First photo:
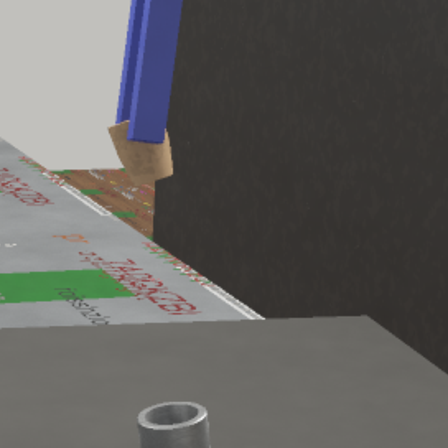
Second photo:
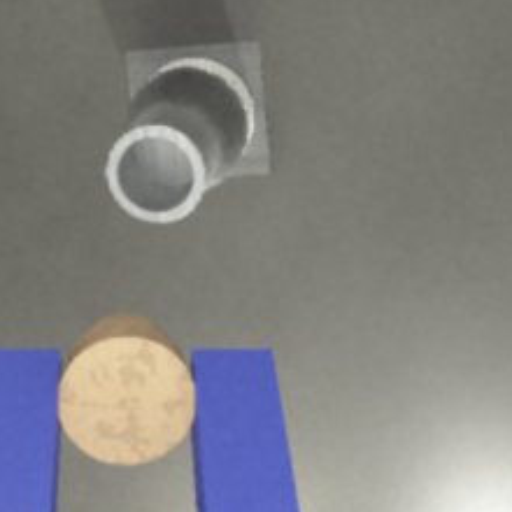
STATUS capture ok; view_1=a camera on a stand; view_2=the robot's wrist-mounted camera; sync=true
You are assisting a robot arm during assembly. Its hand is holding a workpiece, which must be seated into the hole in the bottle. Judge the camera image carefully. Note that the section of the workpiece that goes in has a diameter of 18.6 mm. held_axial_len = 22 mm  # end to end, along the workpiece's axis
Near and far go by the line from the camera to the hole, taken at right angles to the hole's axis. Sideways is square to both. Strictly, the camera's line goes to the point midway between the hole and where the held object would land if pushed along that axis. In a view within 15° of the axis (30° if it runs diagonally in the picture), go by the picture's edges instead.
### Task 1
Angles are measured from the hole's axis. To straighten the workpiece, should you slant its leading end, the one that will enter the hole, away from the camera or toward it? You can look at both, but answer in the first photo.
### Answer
away
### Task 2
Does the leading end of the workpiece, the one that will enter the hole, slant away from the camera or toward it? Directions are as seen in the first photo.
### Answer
toward
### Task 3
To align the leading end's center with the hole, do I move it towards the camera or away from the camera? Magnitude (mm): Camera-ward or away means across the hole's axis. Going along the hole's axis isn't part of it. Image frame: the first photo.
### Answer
12.4 mm towards
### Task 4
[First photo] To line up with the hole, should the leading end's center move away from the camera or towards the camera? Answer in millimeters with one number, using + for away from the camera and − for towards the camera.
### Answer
-12.4
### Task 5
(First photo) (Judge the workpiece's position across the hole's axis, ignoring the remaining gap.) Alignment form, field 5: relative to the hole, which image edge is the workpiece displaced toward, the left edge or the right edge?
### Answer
Right edge
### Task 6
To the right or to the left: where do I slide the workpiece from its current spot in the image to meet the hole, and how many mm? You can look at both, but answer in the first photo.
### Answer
To the left, 3.1 mm
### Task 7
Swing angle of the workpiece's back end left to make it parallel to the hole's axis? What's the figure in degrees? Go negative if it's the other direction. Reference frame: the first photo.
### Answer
-11.8
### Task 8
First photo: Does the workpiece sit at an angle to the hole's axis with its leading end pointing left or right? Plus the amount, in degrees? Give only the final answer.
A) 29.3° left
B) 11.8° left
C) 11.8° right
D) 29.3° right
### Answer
C
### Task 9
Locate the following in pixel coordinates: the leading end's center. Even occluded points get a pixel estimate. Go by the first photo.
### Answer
(154, 180)
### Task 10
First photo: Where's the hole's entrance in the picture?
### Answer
(171, 414)
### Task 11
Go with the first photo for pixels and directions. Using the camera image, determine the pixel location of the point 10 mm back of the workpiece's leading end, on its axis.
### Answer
(145, 152)
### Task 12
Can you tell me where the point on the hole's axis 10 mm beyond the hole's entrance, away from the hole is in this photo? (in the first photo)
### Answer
(168, 388)
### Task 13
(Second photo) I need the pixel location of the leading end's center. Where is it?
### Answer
(124, 353)
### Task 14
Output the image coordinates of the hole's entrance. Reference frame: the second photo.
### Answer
(155, 175)
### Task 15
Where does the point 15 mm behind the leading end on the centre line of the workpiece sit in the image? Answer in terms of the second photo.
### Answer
(126, 384)
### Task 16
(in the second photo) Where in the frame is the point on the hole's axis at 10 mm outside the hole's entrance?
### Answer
(146, 187)
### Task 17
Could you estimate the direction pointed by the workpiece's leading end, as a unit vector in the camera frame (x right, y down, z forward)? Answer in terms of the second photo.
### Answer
[0.02, -0.12, 0.99]
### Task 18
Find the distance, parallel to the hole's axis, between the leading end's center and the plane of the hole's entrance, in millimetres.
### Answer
83.0 mm
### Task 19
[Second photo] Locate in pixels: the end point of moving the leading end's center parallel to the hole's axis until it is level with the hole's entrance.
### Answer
(201, 198)
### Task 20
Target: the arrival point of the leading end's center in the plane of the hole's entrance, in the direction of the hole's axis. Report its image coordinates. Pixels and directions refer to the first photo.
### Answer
(178, 400)
